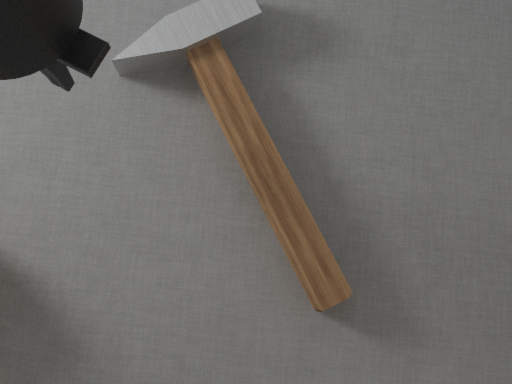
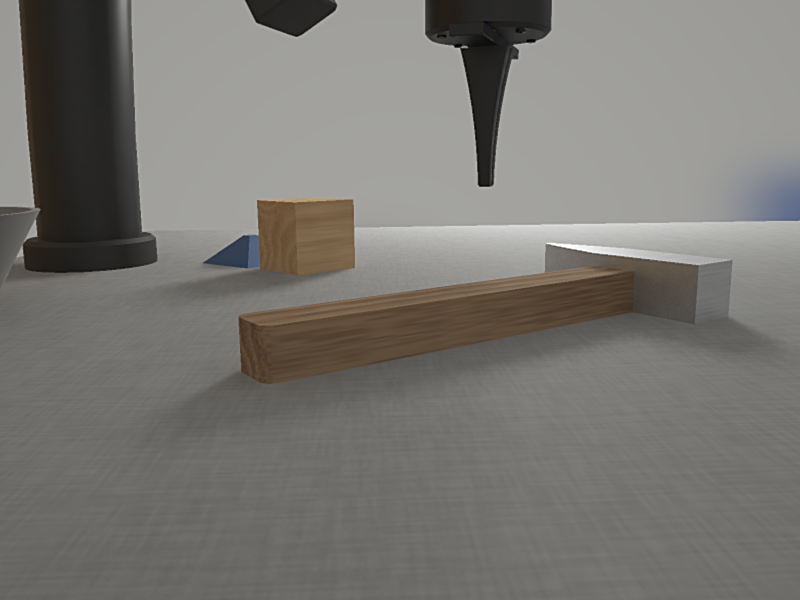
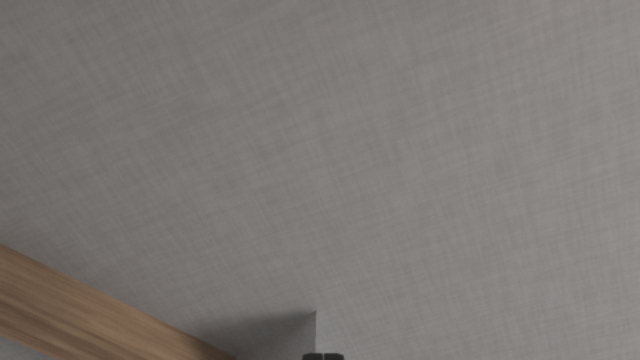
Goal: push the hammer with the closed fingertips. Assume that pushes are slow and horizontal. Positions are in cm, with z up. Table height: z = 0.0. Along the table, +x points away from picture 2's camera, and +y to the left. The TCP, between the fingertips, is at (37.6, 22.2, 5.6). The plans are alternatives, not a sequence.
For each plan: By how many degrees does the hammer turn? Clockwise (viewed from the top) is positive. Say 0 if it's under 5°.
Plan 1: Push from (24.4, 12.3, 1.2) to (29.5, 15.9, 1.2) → 0
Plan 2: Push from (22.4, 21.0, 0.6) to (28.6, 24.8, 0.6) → 27
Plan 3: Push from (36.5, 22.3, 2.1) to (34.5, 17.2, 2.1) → 16
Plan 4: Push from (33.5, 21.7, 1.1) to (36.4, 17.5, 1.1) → 17
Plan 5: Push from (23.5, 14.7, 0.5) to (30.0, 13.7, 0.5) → -25
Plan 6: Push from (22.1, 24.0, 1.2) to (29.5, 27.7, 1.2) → 33
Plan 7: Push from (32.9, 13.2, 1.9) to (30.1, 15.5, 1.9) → 15
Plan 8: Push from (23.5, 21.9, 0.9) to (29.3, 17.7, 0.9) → 14
